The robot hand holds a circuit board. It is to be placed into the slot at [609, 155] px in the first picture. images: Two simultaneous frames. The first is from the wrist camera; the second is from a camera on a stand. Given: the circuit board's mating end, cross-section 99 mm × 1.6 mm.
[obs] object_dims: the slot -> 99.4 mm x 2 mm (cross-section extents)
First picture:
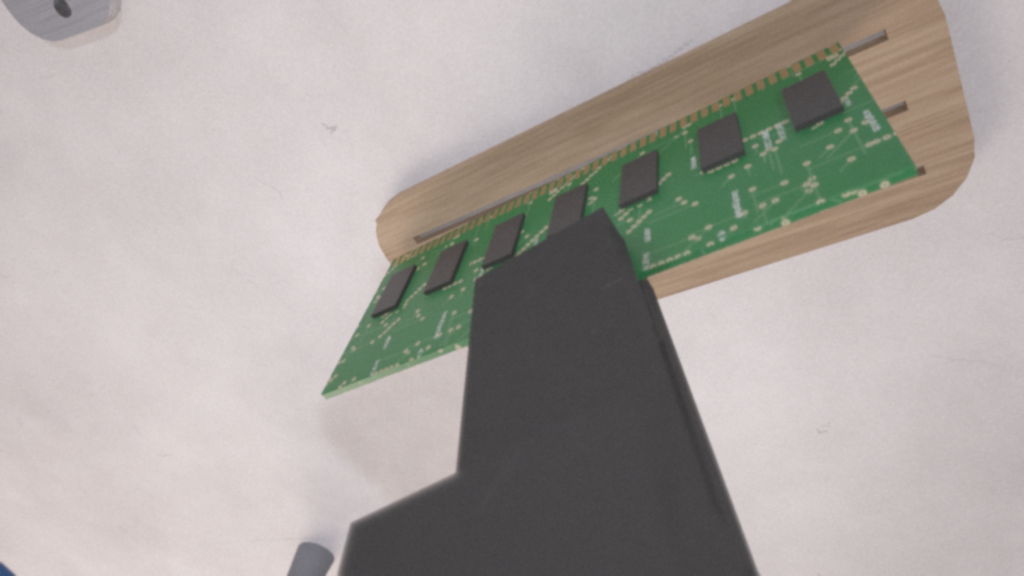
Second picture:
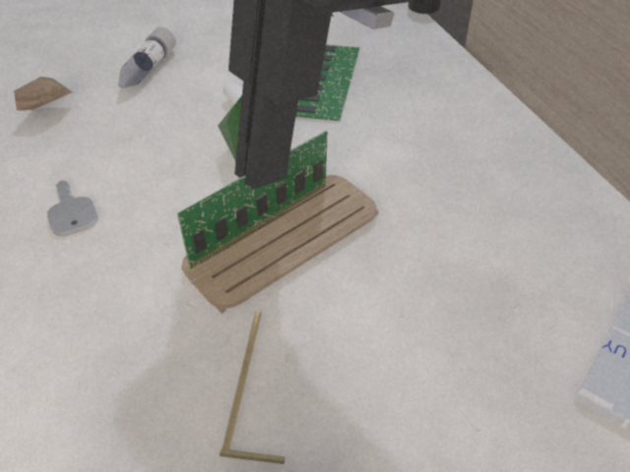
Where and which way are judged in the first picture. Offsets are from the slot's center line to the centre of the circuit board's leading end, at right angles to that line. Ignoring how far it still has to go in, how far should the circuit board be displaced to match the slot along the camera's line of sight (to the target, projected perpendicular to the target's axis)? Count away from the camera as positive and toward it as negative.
-4.2 mm

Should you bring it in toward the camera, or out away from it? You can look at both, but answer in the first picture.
In toward the camera

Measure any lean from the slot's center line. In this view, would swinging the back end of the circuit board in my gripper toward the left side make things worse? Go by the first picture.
No

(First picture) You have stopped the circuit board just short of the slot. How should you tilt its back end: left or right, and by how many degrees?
Left, 2°

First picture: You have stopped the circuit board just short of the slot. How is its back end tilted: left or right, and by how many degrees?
Right, 2°

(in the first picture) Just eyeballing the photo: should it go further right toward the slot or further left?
It should go further right.

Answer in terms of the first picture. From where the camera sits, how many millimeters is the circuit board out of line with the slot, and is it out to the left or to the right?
5.1 mm, to the left

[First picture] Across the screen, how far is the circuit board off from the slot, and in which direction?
5.1 mm to the left

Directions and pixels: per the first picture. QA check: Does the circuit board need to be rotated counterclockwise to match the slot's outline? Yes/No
No

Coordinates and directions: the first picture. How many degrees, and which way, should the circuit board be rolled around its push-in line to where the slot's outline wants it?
2° clockwise.

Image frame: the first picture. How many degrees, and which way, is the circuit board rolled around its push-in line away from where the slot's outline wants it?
2° counterclockwise.
